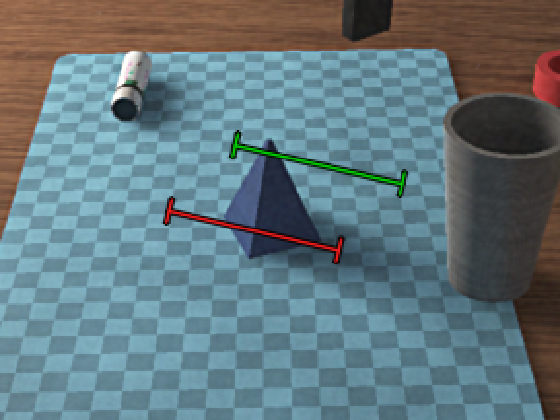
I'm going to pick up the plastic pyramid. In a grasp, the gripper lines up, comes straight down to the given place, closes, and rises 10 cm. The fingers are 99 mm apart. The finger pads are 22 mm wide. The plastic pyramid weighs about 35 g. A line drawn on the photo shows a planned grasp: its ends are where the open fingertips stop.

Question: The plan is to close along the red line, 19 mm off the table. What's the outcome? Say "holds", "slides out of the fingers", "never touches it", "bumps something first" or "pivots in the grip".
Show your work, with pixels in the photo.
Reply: Open fingertips: (169, 211) and (338, 250)
Way in: clear.
The fingers overlap it by 6 mm from their tips.
They meet a corner or a slope.
That's too steep for friction to hold.
Answer: slides out of the fingers
